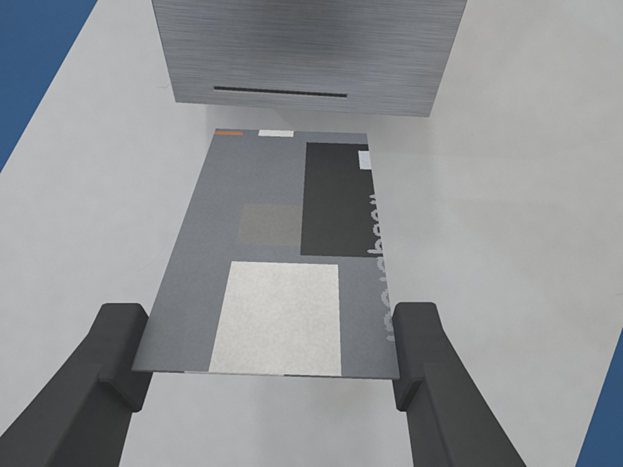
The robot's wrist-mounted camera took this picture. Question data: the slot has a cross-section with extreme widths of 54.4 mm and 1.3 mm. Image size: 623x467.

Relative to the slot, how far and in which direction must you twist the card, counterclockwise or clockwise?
Twist it 2° clockwise.

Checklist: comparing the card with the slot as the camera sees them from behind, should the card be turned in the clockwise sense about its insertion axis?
Yes

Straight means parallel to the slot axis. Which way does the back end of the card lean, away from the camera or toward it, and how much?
Away from the camera, 2 degrees.

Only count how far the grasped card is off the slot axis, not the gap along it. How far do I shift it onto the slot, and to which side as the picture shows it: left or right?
5.7 mm to the left

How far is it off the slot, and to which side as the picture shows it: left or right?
5.7 mm to the right

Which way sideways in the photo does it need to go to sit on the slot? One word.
left
